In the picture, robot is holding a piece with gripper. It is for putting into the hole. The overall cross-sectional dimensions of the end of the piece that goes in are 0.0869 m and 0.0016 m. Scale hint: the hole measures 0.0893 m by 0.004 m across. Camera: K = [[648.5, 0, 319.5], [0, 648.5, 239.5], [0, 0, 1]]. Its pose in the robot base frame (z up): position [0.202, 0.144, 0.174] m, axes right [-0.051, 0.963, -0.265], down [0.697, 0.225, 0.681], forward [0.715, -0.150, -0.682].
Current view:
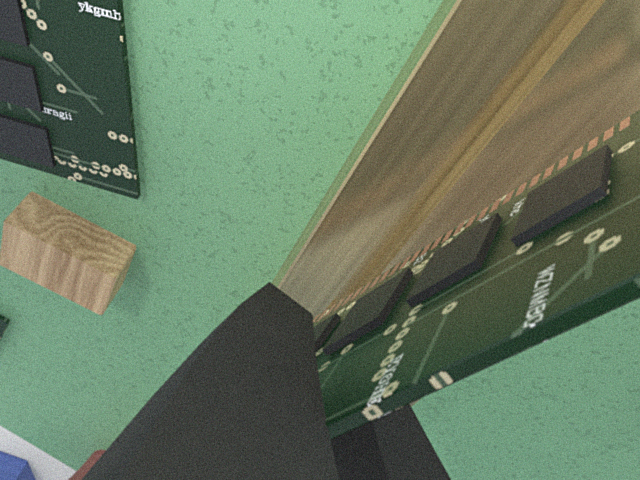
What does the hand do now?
Tilt the piece's tail end 11° right and 15° to the far side, pivoting on its leading end. Turn it 17° counterclockwise, as seen from its tail end. Move the piece 2.9 mm right and 6.7 mm to the near side. Then guide it straight in.
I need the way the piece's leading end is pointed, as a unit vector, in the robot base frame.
[0.26, 0.17, -0.95]
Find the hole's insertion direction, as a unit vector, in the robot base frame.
[0.00, 0.00, -1.00]
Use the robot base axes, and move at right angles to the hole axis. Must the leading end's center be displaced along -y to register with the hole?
no
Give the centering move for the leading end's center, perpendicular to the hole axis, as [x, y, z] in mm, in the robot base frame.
[-6.5, 3.2, 0.0]
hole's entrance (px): [420, 206]
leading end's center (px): [381, 280]
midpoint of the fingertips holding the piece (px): [320, 339]
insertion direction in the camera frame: [0.27, -0.68, 0.68]
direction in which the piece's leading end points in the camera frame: [0.41, -0.43, 0.81]
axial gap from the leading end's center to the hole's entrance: 10.9 mm
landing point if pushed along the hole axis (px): [394, 231]
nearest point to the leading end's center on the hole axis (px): [407, 255]
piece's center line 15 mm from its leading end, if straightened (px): [358, 359]
